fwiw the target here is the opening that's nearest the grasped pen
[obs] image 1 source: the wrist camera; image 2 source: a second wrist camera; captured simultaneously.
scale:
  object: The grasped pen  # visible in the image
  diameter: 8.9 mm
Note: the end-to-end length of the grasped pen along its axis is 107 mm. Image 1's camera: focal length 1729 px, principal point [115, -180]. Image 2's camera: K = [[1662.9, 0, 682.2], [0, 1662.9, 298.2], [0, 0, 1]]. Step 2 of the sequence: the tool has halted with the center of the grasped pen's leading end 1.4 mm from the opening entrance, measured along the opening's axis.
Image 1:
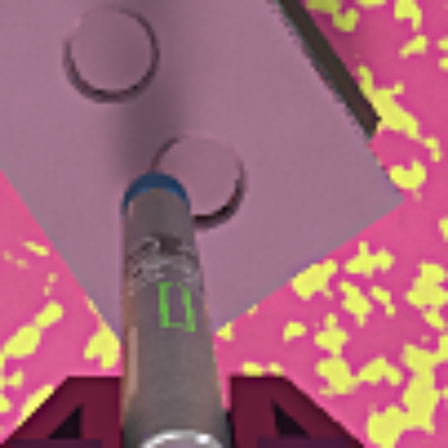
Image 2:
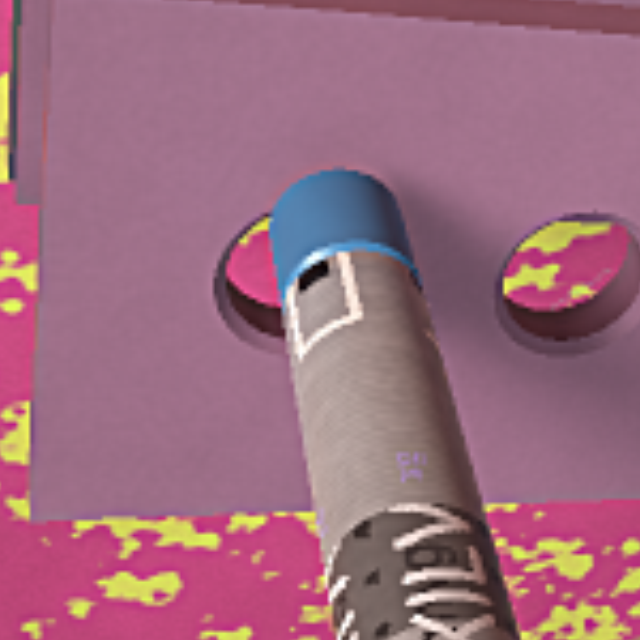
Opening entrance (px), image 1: [197, 181]
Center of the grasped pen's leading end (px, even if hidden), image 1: [155, 204]
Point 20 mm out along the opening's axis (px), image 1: [197, 213]
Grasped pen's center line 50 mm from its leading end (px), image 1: [165, 316]
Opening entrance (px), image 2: [309, 281]
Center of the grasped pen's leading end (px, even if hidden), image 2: [334, 217]
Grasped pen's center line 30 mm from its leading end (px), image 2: [400, 515]
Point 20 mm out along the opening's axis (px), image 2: [360, 461]
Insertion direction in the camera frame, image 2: [-0.33, -0.55, 0.76]
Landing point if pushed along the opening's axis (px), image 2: [331, 207]
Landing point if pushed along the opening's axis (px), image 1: [156, 202]
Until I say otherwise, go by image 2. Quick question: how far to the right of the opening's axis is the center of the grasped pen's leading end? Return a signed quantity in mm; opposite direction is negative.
3
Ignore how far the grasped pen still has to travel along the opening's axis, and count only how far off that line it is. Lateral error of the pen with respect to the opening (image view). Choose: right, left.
Right
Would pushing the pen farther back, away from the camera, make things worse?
No
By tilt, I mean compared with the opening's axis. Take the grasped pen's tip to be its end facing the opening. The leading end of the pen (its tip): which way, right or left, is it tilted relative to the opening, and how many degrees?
Right, 3°
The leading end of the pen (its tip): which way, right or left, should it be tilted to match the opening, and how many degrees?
Left, 3°
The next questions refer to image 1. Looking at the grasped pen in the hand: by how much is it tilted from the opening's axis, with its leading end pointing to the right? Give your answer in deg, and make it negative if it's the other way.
-3
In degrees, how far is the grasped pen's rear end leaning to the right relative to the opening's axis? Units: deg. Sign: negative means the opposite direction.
3
